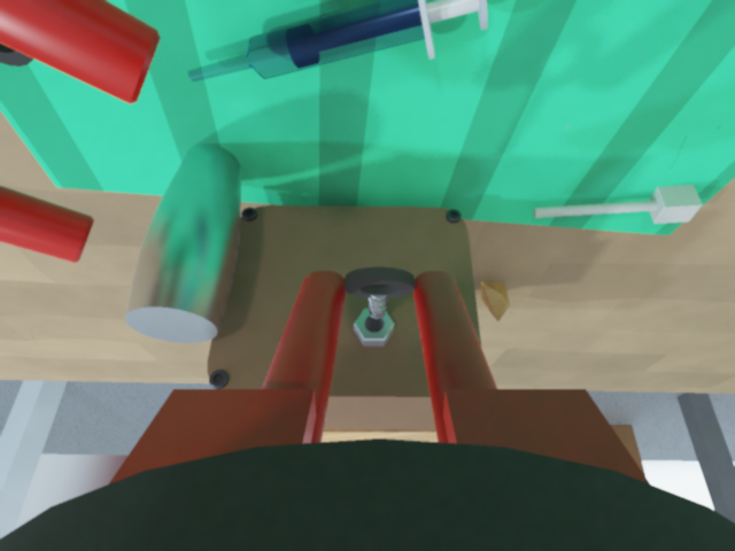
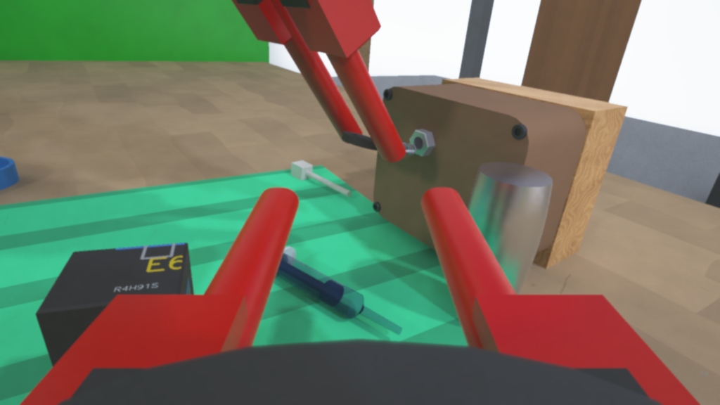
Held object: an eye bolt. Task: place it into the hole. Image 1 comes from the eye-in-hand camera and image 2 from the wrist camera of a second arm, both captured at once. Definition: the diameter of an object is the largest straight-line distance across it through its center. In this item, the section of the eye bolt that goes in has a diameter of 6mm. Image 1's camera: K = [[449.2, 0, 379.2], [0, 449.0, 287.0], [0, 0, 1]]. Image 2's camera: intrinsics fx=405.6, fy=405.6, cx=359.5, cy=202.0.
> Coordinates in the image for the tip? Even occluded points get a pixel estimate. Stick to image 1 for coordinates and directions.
(377, 310)
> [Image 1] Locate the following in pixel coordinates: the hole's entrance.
(374, 323)
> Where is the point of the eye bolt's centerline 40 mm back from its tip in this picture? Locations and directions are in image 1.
(380, 278)
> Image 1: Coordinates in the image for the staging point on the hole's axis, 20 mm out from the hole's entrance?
(374, 296)
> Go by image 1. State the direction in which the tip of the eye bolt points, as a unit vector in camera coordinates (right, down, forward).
[-0.02, 0.26, 0.96]
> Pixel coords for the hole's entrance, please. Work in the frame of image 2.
(418, 143)
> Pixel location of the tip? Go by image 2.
(412, 149)
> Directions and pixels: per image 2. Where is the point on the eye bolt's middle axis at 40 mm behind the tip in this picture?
(353, 139)
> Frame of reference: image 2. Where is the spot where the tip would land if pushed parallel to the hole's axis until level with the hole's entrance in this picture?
(416, 149)
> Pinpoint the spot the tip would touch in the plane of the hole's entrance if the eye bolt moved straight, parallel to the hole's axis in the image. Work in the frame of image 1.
(377, 314)
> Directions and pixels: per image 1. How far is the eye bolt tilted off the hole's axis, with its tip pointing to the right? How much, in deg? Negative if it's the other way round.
-1
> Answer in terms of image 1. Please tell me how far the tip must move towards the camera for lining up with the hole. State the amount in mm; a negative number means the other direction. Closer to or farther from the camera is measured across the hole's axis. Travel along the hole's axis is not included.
4
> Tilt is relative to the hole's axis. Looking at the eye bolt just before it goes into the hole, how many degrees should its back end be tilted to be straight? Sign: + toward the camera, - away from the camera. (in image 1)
-14°
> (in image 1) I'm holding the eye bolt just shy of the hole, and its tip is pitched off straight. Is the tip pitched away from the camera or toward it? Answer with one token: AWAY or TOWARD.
AWAY
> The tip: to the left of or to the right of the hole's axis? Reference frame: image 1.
right
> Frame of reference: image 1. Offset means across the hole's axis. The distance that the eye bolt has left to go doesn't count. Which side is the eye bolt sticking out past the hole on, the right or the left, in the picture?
right
